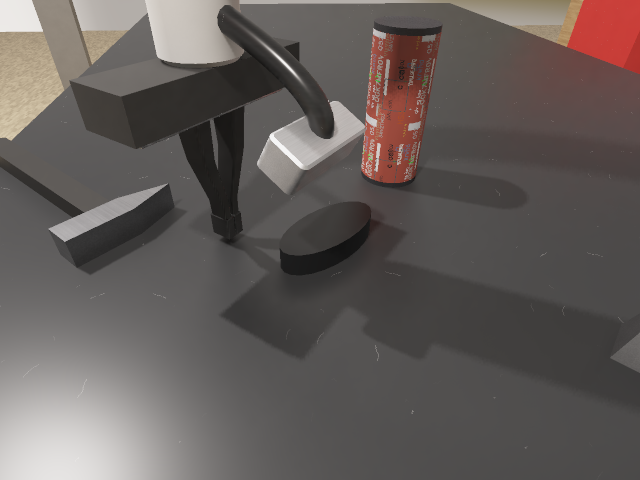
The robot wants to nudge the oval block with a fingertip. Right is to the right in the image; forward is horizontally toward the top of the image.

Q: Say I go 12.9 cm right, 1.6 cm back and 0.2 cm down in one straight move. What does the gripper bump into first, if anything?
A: The oval block
